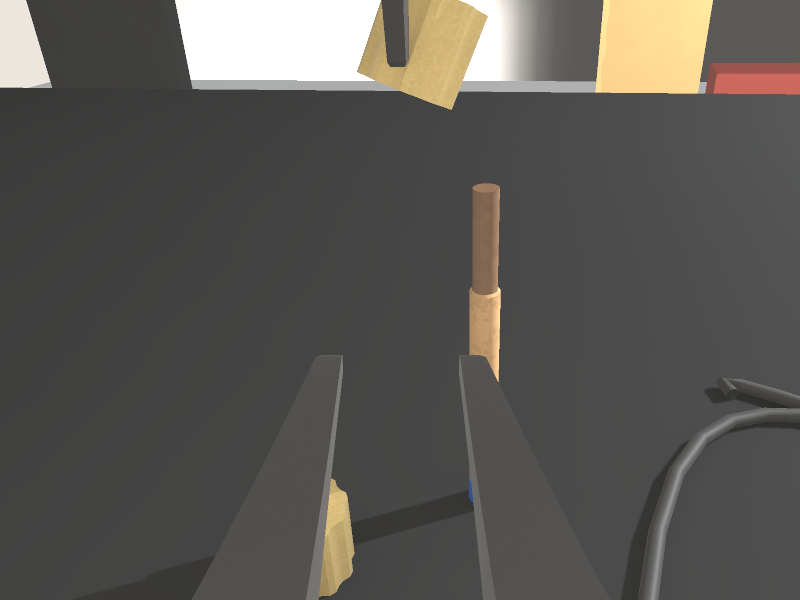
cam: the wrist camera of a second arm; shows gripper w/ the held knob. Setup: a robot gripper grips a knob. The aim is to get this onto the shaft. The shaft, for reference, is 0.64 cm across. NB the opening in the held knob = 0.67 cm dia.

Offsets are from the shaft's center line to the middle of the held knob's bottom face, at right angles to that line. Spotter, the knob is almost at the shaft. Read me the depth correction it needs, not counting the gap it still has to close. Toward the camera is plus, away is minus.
+12.4 mm
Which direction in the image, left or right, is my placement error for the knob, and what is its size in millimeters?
Left, 18.7 mm
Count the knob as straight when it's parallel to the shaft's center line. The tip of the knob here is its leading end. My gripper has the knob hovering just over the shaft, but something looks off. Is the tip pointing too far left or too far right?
Too far left.
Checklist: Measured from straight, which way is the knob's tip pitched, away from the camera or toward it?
The tip is pitched 10° toward the camera.
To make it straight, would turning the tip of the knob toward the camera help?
No
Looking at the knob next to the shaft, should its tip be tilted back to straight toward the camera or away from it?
Its tip should be tilted back away from the camera.
